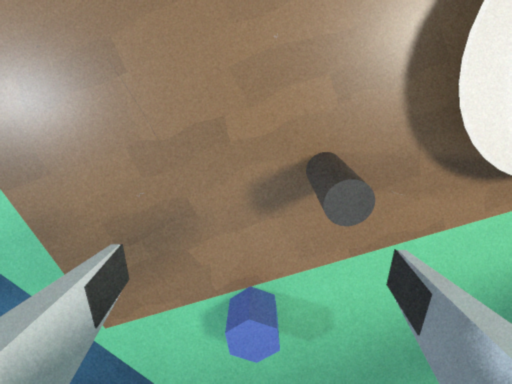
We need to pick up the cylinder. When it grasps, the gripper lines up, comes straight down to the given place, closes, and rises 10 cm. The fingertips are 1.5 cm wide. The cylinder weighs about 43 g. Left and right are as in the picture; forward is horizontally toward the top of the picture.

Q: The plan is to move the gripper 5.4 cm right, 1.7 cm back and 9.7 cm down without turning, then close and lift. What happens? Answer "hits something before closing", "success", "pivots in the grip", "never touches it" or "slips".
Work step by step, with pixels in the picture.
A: Open fingertips: [268, 200] and [402, 202]
Their height above the table: 3.7 cm
Way in: clear.
The fingers overlap it by 3.0 cm from their tips.
Width at the pads: 2.8 cm
Once gripped, the pads press on it about 5° from head-on.
Weight: about 43 g
Center of mass: [334, 184], 1.1 cm horizontally from the middle of where it's gripped
The pads can hold that.
Answer: success

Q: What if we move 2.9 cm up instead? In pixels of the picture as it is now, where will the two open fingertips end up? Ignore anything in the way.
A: [75, 330] and [439, 338]
